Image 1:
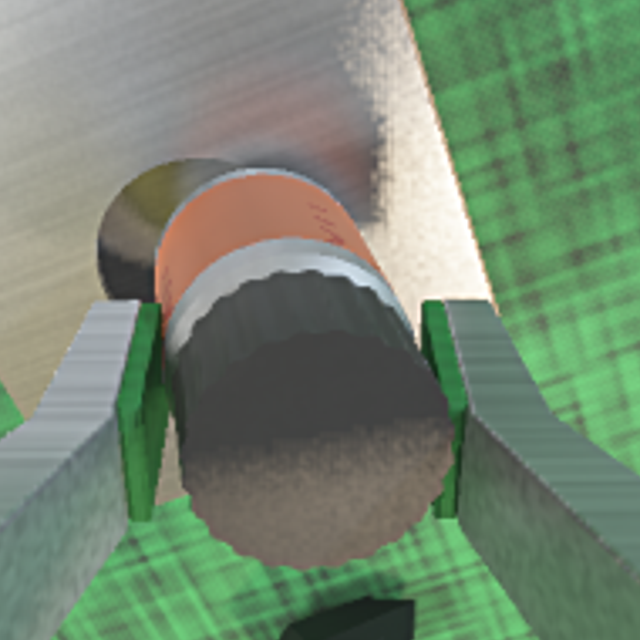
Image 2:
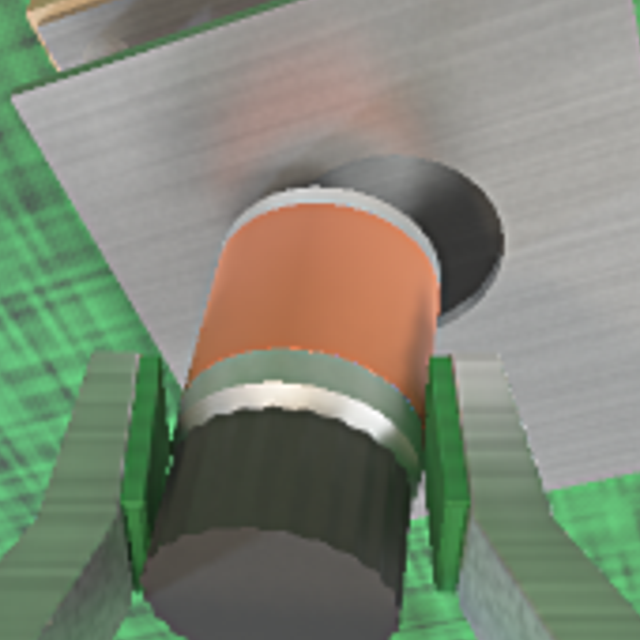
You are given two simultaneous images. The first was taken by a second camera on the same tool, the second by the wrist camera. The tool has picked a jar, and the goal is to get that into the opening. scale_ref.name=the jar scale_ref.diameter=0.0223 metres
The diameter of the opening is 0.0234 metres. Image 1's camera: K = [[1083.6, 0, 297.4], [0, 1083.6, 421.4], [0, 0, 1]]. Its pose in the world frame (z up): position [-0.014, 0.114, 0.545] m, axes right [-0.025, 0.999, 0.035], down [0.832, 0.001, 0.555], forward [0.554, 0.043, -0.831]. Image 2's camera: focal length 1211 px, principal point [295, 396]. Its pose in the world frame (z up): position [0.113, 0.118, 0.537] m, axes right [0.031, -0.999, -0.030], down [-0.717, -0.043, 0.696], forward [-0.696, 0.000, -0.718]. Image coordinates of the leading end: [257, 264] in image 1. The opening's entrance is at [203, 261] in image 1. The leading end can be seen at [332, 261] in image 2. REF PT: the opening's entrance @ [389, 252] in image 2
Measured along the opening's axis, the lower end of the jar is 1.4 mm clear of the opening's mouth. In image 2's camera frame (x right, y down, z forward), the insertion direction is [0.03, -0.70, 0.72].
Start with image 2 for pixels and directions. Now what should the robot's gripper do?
Swing the jar's rear end 7 degrees right and 4 degrees toward the camera, pivoting on its leading end. Shift the jar 6 mm right. Then push it straight in.
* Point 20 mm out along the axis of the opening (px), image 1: [195, 352]
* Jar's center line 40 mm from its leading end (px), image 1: [317, 449]
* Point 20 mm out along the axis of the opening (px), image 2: [395, 386]
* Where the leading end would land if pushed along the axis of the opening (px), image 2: [332, 252]
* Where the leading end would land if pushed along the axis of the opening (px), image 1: [257, 258]
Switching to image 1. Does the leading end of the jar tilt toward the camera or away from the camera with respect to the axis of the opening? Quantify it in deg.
Away, 5 degrees
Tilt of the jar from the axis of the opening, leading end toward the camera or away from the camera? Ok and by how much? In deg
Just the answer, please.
Away, 5 degrees
